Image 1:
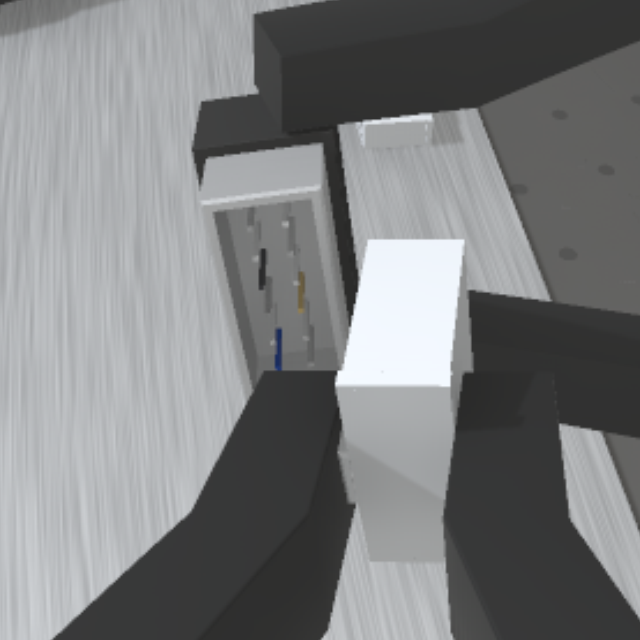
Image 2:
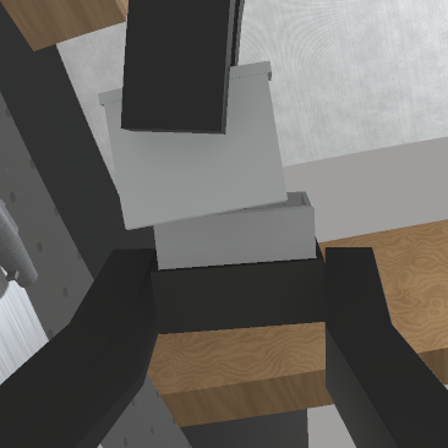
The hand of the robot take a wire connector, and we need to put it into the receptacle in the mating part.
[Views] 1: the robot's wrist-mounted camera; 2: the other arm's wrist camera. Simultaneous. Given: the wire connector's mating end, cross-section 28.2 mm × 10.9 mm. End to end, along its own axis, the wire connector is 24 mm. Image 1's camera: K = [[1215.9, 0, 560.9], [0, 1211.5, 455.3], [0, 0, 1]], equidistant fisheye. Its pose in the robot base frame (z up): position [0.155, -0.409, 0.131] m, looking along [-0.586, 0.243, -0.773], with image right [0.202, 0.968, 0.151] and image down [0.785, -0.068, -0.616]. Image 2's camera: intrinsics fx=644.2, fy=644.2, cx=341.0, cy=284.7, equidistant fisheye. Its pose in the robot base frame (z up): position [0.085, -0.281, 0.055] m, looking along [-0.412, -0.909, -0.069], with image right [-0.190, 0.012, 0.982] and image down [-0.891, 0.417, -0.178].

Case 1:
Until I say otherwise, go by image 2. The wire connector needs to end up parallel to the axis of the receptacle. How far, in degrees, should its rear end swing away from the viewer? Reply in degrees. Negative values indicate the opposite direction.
-10
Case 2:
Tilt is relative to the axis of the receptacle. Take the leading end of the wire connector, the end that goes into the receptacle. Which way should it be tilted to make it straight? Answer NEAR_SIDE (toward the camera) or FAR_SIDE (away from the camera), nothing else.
FAR_SIDE
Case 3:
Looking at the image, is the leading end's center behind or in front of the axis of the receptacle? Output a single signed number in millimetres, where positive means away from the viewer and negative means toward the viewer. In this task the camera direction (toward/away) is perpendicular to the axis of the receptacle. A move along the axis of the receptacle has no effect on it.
-16.7
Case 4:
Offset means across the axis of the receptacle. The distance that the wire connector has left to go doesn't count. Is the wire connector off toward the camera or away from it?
toward
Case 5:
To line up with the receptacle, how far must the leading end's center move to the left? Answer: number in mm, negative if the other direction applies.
-4.9
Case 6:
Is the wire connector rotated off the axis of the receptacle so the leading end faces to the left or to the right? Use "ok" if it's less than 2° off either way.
right
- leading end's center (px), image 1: (425, 328)
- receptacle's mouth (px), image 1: (281, 306)
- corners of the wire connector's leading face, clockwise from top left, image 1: (368, 237), (464, 237), (475, 408), (391, 407)
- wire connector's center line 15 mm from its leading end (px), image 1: (413, 419)
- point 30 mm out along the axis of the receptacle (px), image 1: (277, 478)
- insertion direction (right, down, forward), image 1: [-0.16, -0.68, 0.72]
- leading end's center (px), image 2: (208, 213)
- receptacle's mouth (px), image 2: (233, 203)
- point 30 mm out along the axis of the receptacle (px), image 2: (224, 54)
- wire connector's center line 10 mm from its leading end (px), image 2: (199, 157)
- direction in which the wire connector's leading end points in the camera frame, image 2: [0.15, 0.97, 0.20]
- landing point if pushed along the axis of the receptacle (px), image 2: (209, 226)
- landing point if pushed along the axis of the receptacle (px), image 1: (423, 315)
